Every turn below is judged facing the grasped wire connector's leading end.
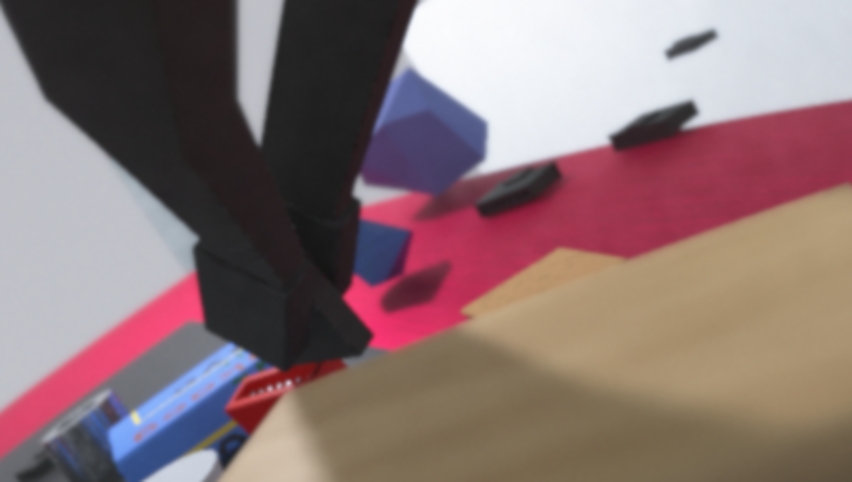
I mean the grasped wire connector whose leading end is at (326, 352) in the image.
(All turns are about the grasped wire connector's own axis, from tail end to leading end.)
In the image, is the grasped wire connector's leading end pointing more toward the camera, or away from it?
away
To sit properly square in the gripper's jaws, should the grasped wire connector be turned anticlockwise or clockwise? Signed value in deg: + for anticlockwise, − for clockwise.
1.4
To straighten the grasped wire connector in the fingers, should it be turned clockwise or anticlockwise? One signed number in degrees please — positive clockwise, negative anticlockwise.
-1.4
